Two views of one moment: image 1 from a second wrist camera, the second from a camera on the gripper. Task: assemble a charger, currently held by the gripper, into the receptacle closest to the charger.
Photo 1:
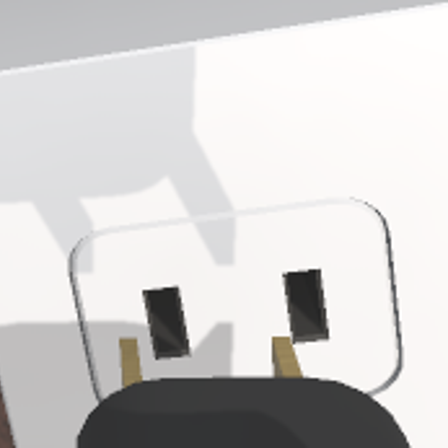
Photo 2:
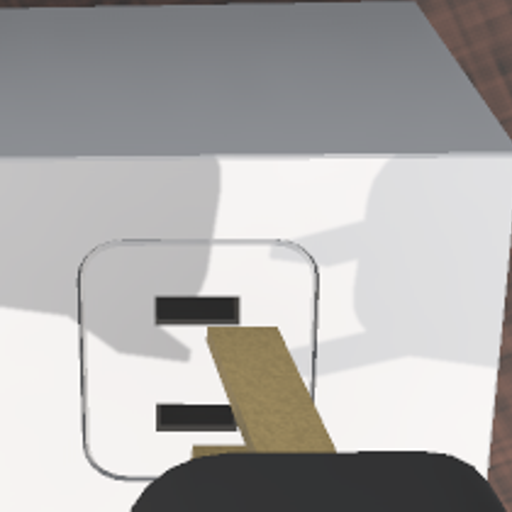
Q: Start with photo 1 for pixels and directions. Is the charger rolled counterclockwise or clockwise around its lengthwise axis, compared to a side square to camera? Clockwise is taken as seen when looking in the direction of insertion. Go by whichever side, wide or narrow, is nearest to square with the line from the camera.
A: Clockwise
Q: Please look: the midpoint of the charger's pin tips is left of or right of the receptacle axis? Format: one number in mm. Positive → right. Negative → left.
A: -3.8
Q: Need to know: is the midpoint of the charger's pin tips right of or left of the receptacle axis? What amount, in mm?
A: Left, 3.8 mm
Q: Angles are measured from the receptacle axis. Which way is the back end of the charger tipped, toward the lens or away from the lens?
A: Toward the lens
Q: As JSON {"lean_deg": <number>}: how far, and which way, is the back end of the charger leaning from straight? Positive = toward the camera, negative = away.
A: {"lean_deg": 8}
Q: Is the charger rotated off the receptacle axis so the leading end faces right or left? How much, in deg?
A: 0°
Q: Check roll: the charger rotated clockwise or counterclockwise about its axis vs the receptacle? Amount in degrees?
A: Clockwise, 6°
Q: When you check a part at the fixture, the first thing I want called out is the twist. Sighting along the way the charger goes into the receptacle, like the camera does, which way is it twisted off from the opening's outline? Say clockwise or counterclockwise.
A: clockwise
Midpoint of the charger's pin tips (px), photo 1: (204, 367)
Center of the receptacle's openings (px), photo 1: (235, 315)
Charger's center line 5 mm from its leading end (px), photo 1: (212, 405)
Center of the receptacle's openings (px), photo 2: (197, 365)
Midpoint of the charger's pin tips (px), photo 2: (232, 391)
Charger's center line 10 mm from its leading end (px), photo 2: (263, 472)
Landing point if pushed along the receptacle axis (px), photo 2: (222, 331)
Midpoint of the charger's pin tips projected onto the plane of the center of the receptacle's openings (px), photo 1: (189, 299)
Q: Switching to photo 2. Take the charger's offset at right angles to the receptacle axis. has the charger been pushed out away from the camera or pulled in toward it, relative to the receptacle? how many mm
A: pulled in toward the camera, 3.6 mm
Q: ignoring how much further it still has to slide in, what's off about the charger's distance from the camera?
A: it's too close
